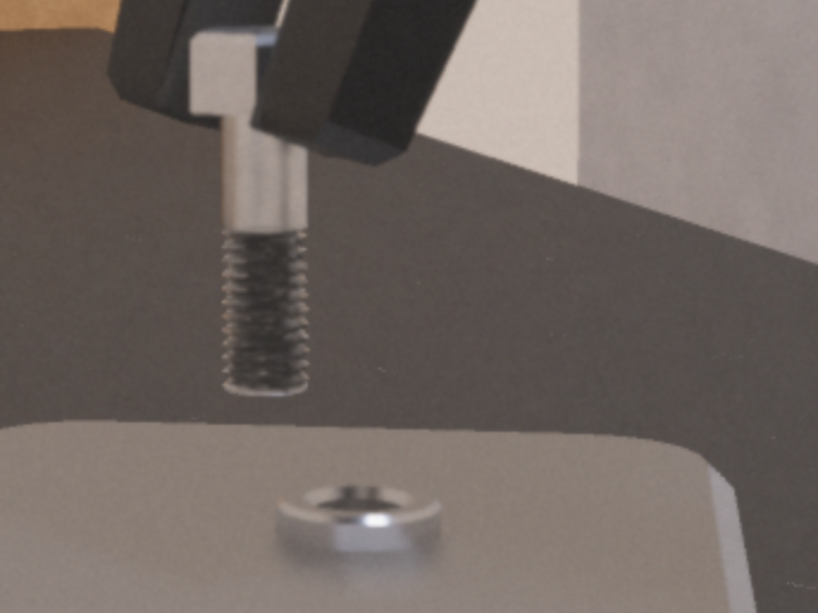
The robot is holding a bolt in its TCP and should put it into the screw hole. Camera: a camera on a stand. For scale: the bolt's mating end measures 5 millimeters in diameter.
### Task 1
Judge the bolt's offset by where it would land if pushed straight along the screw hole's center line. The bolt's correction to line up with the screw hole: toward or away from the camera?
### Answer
Away
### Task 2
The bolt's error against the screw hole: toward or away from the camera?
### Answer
Toward
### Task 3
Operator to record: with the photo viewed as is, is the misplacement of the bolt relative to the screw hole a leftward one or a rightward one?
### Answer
Leftward
